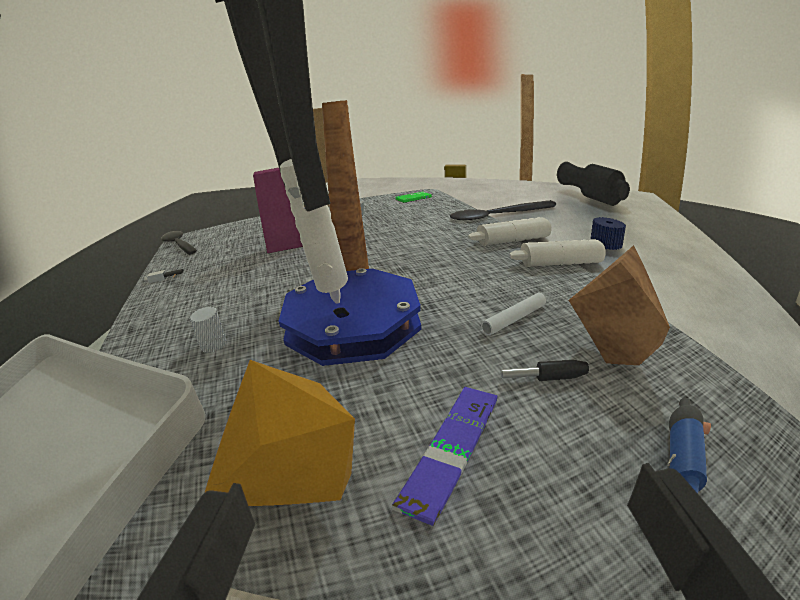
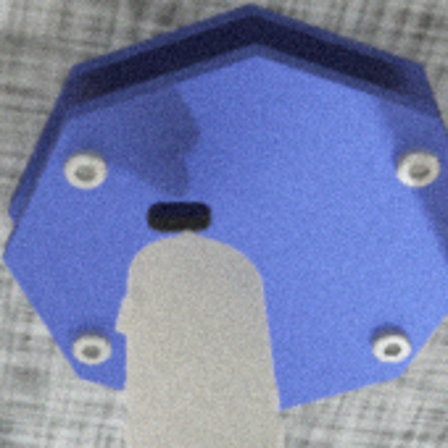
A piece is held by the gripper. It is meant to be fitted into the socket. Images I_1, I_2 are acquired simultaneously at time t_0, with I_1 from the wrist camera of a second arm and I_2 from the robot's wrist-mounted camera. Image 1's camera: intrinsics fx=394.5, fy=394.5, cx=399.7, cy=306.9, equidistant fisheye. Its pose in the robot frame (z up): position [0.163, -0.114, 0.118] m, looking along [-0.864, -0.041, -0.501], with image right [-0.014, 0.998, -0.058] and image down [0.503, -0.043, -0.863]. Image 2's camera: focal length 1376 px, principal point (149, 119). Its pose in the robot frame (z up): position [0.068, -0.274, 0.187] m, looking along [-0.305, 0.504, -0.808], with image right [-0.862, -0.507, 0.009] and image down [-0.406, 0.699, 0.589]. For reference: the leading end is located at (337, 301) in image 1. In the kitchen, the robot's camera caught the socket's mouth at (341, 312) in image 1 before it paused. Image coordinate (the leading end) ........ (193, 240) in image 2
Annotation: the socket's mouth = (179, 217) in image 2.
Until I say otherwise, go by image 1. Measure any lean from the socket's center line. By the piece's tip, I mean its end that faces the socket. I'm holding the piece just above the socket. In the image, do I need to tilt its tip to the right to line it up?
No
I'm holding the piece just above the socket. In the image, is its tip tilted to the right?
Yes
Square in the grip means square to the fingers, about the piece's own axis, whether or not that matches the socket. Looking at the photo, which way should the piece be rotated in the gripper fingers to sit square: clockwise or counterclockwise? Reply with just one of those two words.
counterclockwise
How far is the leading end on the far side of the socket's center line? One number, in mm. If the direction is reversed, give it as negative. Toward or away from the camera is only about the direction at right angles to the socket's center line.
2.0
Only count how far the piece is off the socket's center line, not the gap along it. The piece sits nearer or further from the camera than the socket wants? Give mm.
Further, 2.0 mm.
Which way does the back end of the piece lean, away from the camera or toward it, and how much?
Toward the camera, 2.8 degrees.
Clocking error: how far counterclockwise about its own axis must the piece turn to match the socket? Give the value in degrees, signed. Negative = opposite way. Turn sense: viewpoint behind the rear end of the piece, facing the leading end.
22.0
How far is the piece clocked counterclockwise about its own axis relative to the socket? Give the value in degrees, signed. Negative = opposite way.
-22.0
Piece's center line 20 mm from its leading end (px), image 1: (327, 267)
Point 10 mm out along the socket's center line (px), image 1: (338, 295)
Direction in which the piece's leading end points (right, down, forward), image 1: [0.17, 0.81, 0.56]
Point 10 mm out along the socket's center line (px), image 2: (181, 258)
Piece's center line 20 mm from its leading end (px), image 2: (197, 315)
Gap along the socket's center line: 5.9 mm
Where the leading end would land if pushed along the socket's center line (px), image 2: (192, 216)
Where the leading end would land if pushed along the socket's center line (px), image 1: (339, 310)
